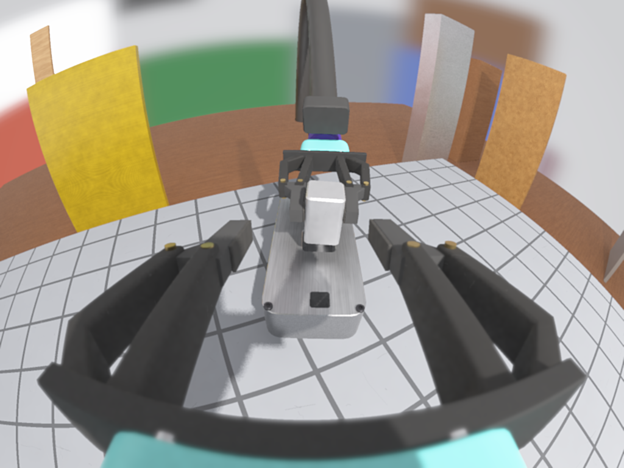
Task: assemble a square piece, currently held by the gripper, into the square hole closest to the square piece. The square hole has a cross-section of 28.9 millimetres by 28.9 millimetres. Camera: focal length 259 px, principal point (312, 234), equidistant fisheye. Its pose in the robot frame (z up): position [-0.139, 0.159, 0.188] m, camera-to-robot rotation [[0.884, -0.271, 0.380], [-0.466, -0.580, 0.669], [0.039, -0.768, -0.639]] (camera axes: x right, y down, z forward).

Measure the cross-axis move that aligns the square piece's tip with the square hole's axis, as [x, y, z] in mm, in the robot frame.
[1.4, 6.2, 0.0]
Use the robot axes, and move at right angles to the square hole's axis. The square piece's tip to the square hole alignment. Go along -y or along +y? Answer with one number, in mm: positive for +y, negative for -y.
6
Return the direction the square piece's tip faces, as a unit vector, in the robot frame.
[-0.01, 0.01, -1.00]
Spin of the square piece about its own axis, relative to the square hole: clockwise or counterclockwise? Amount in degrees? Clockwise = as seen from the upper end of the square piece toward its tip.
clockwise, 2 degrees
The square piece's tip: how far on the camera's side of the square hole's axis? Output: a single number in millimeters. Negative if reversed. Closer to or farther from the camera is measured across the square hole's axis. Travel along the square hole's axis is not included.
6
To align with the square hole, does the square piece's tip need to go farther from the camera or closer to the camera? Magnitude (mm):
farther, 6 mm
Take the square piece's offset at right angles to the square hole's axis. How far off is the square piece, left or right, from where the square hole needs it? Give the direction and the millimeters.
2 mm right
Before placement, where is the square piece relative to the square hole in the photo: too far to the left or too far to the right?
It's too far to the right.
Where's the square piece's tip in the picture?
(321, 233)
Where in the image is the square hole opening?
(318, 239)
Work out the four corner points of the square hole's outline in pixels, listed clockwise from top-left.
(303, 229), (333, 230), (335, 251), (301, 250)
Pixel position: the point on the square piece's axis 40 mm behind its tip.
(325, 193)
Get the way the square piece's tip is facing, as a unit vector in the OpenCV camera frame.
[-0.05, 0.76, 0.65]
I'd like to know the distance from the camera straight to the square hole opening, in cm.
23.2 cm
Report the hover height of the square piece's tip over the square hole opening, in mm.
12 mm
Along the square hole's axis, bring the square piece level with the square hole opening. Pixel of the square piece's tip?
(320, 244)
